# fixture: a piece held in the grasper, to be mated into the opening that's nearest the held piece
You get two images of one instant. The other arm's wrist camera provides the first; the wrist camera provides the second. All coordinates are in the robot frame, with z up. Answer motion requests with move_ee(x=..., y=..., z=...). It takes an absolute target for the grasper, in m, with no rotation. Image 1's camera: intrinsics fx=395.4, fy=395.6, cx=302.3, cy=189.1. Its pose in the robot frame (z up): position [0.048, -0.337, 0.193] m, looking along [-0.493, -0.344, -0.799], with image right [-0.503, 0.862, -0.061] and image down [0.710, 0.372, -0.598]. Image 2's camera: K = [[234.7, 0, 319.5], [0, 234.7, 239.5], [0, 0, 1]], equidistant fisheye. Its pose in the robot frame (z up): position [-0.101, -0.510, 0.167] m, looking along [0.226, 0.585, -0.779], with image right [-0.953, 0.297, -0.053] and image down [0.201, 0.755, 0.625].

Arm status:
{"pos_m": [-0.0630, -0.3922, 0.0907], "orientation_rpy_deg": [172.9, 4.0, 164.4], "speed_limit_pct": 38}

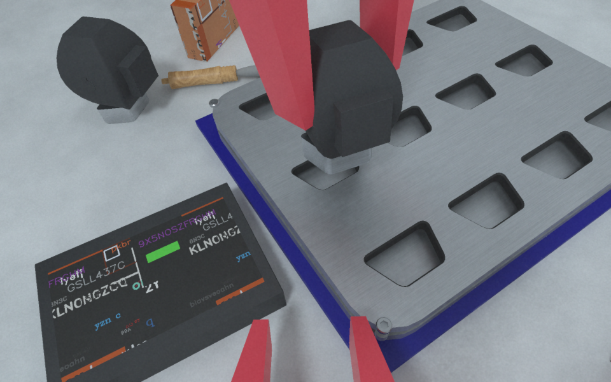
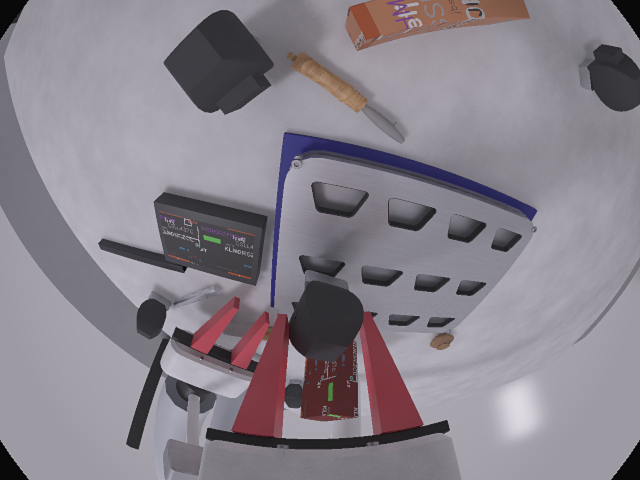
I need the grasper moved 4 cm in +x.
move_ee(x=-0.0230, y=-0.3922, z=0.0907)
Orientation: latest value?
[172.9, 4.0, 164.4]
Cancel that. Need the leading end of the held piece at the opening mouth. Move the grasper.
move_ee(x=-0.0625, y=-0.3984, z=0.0807)
